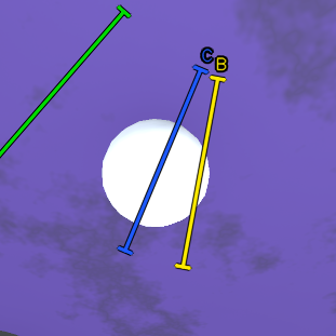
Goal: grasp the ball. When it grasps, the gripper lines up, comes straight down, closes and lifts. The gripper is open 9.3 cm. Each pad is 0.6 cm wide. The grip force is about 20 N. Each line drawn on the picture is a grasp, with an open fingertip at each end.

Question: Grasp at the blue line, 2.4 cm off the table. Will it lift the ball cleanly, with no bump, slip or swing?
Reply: Yes
